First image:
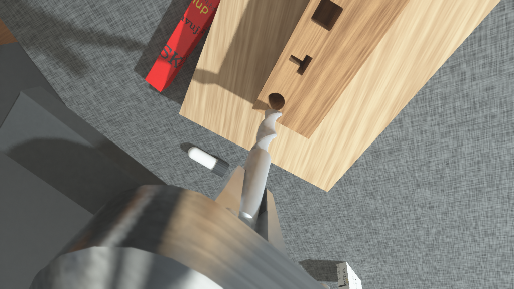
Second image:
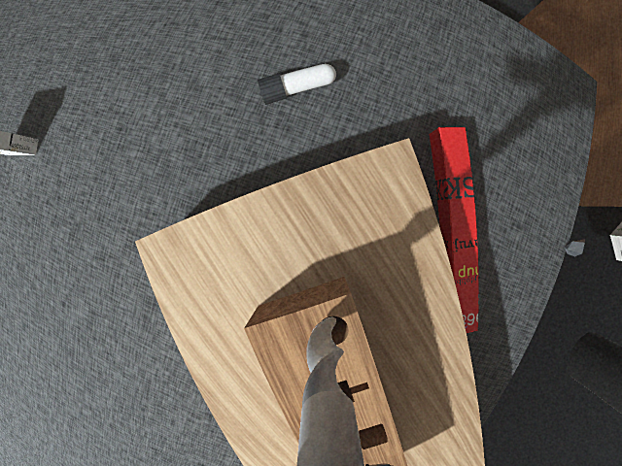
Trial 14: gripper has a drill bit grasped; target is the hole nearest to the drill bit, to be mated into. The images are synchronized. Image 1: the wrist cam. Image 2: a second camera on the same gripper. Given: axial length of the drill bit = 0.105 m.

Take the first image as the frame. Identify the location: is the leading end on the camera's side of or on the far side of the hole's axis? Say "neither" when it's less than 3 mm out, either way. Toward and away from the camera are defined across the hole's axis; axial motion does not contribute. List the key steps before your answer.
The first image: leading end at x=273, y=113, hole at x=275, y=101
The second image: leading end at x=323, y=327, hole at x=332, y=330
Let g be the gap along the axis, d the offset away from the first image's camera, and s the offset to the right in the first image
s ≈ 1.2 mm
In the first image it looks 7.8 mm out along the axis: 0.37 g + 0.93 d - 0.01 s = 7.8
In the second image it looks -1.8 mm out along the axis: 0.37 g - 0.85 d + 0.38 s = -1.8
Solving: g = 6.9 mm, d = 5.7 mm
So: Far side
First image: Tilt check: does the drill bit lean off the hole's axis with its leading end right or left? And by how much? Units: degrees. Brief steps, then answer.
Leading end at x=273, y=113
50 mm back along its center line: x=262, y=149
If it were straight, that would be at x=262, y=149
The difference has a component of 0.3 px left
At about 1.82 px/mm, that's 0.3 / 1.82 = 0.2 mm
Its rear end leans asin(0.2 / 50) = 0° that way
So: 0°
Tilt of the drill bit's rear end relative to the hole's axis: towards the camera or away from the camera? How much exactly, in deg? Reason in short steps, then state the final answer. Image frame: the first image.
If it were straight, the drill bit would be seen about 24° from end-on
It's seen about 25° from end-on
Its rear end leans 25 - 24 = 1° away from the camera, so its leading end points towards the camera
So: Away, 1°
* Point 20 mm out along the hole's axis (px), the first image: x=271, y=112
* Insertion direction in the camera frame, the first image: [0.17, -0.50, 0.85]
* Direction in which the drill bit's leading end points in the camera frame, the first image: [0.18, -0.50, 0.85]
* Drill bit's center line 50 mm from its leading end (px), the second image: x=327, y=393
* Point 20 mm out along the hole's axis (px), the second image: x=335, y=350
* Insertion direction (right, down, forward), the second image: [0.03, -0.10, 0.99]
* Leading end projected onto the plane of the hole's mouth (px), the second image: x=323, y=321
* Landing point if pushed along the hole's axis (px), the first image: x=274, y=109
